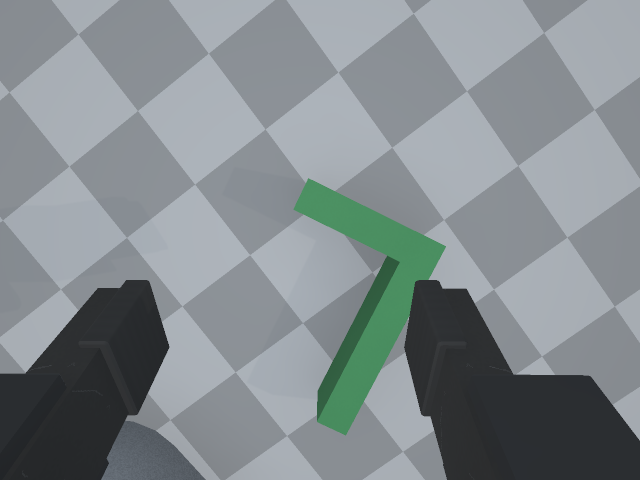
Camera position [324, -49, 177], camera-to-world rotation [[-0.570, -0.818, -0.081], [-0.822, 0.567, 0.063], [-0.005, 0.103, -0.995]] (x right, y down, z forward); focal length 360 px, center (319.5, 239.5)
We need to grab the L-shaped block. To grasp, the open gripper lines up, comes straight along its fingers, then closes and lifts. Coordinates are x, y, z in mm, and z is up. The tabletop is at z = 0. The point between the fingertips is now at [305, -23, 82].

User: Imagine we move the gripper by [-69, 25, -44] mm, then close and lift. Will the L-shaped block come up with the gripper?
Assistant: No

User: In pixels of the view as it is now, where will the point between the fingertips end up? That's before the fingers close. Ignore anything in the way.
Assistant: [341, 450]
